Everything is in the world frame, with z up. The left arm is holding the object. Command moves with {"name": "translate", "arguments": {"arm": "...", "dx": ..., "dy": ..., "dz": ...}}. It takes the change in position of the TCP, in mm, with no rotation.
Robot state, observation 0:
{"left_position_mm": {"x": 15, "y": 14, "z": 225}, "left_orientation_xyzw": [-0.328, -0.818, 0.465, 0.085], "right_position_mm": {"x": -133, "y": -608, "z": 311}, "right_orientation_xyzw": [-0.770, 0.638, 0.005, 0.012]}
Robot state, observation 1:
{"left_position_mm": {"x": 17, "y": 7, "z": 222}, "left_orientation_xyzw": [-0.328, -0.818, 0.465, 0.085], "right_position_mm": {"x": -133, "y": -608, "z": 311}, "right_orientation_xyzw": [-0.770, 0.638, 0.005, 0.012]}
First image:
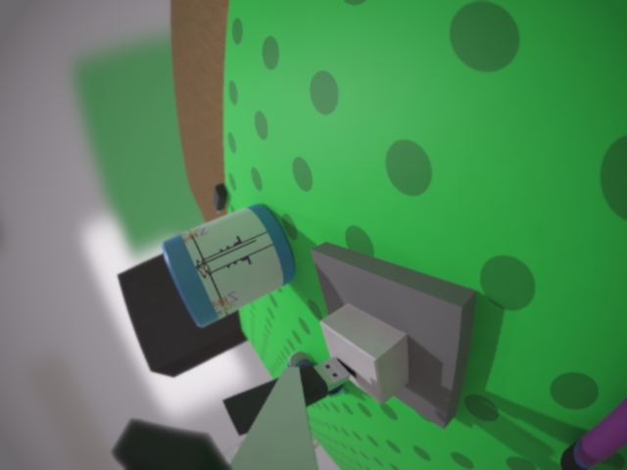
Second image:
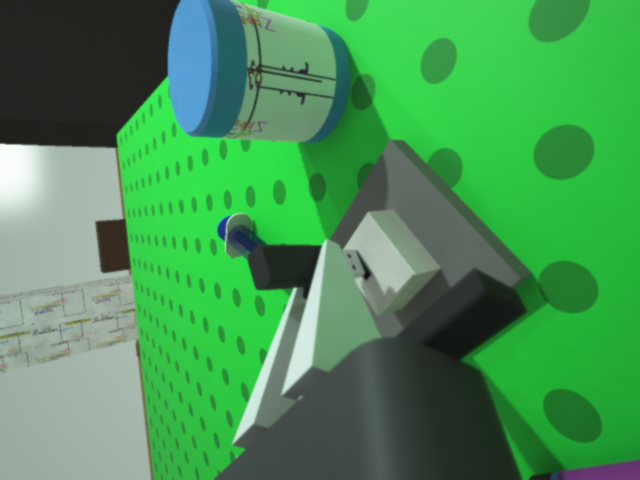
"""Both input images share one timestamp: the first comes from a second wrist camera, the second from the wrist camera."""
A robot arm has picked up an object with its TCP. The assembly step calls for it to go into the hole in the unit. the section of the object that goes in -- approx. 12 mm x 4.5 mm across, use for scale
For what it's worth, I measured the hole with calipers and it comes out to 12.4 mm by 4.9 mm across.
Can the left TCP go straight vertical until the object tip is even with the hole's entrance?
{"name": "translate", "arguments": {"arm": "left", "dx": 0, "dy": 0, "dz": -1}}

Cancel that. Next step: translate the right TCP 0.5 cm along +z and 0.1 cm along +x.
{"name": "translate", "arguments": {"arm": "right", "dx": 1, "dy": 0, "dz": 5}}
